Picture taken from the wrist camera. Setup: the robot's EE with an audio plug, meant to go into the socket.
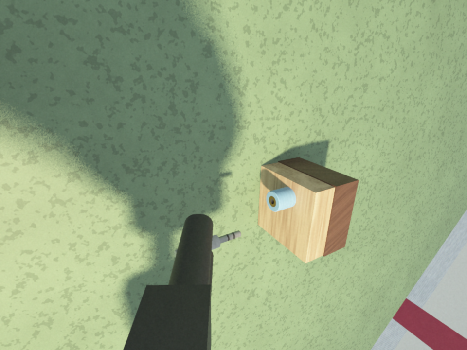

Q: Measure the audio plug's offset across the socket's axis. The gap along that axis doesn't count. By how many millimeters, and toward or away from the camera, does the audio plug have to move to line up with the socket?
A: 18.5 mm away from the camera.

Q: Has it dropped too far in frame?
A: Yes

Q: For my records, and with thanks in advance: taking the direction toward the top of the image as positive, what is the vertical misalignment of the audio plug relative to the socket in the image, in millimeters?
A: -12.5 mm
